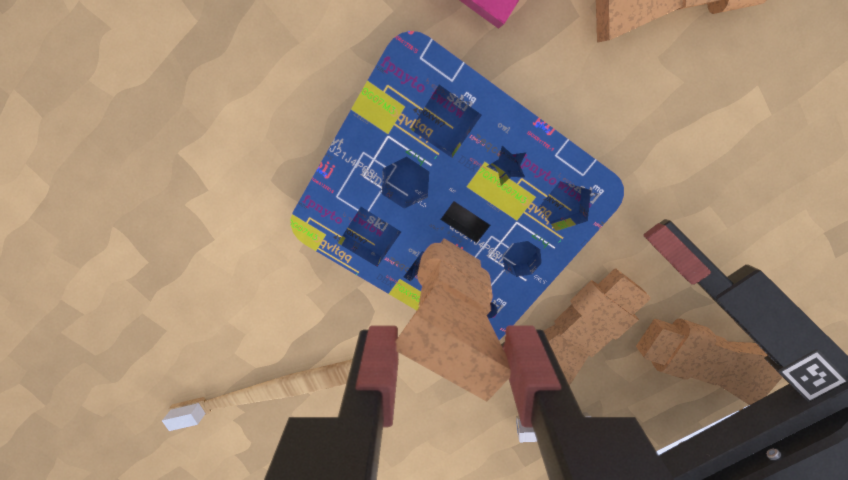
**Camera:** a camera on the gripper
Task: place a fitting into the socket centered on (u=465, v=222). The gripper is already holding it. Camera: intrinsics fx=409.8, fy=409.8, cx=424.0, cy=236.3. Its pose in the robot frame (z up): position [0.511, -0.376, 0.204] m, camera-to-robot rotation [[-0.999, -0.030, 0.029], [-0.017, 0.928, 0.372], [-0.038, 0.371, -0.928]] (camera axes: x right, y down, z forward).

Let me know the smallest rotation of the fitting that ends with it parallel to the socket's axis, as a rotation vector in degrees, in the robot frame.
[1, -3, 0]
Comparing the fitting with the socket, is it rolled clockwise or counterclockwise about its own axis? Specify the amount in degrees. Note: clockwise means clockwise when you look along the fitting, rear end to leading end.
Counterclockwise, 2°
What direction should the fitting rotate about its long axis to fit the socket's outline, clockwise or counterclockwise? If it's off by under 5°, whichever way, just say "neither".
neither
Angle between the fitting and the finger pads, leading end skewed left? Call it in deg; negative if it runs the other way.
-5
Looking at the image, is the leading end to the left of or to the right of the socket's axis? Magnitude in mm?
Left, 6.4 mm
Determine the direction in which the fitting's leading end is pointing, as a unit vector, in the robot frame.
[-0.05, -0.01, -1.00]
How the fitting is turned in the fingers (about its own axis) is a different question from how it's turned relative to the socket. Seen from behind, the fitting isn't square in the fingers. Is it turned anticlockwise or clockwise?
clockwise
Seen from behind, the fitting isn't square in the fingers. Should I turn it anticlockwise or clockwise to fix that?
anticlockwise
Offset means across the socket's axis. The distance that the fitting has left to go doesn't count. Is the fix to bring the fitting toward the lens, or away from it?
Toward the lens, 14.5 mm.
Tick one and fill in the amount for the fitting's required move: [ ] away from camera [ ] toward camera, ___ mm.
Toward camera, 14.5 mm
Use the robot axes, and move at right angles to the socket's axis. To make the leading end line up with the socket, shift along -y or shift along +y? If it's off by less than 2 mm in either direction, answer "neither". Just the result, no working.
-y
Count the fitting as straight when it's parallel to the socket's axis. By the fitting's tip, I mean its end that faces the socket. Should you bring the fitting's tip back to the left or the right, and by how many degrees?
The left, 3°
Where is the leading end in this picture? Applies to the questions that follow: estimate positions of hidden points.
(456, 257)
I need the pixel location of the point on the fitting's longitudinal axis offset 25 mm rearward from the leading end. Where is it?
(455, 282)
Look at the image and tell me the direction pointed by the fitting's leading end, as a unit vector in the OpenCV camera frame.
[0.09, -0.38, 0.92]
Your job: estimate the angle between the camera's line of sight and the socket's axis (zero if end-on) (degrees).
20°
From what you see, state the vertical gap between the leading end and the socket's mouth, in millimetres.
6.8 mm
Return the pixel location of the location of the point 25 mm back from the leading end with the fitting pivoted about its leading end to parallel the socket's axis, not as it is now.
(458, 281)
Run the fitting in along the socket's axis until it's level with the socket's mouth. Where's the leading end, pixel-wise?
(455, 251)
